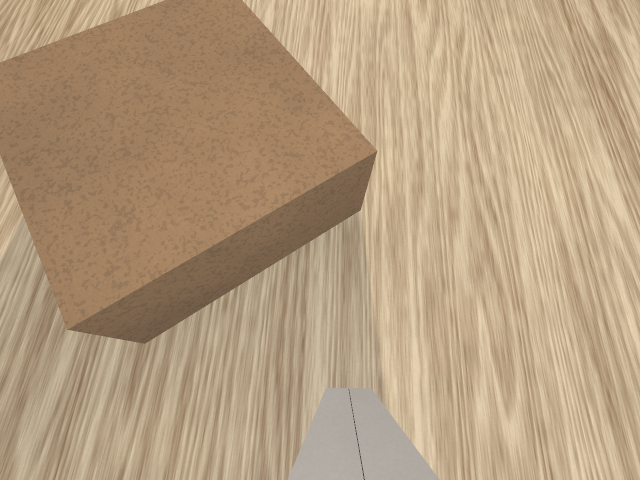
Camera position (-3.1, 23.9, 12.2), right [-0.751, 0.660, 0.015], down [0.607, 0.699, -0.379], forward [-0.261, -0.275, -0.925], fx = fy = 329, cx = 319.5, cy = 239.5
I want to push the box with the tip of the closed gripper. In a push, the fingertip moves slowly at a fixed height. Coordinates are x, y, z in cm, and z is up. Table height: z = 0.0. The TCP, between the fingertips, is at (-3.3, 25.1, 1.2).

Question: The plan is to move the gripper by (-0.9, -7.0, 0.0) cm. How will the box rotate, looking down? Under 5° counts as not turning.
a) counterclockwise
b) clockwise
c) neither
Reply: c

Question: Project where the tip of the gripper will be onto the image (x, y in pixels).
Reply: (235, 224)

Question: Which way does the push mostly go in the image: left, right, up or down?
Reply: up

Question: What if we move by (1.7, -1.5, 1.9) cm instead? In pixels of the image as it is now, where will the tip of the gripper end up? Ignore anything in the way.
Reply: (262, 411)
